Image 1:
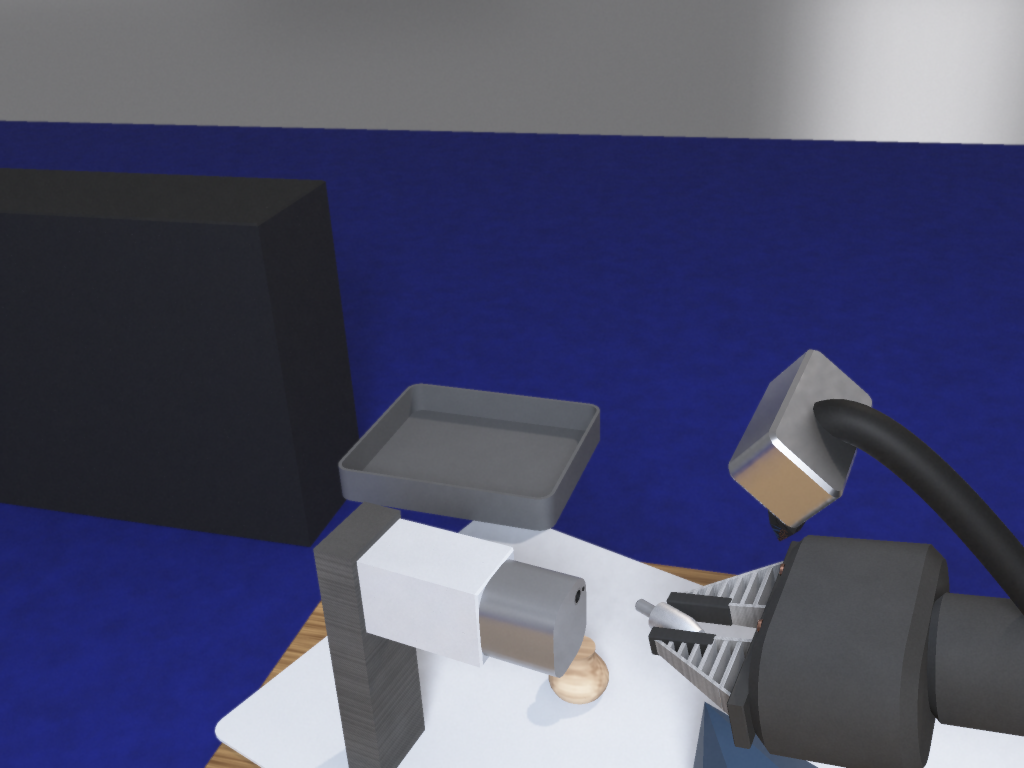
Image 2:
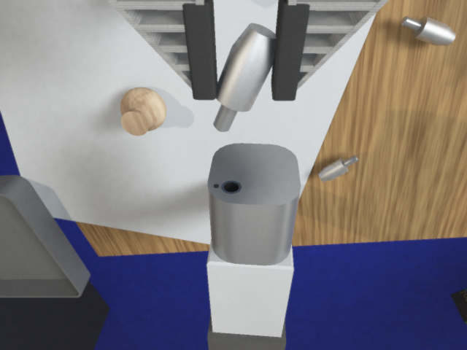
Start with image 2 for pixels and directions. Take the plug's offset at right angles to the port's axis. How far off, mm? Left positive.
3 mm
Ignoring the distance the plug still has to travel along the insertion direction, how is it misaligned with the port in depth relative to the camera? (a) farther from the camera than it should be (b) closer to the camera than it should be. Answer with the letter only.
b
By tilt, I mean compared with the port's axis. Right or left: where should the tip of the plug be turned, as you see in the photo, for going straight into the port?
right
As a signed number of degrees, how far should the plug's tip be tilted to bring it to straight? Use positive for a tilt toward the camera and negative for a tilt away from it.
+4°
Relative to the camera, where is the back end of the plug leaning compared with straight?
Toward the camera
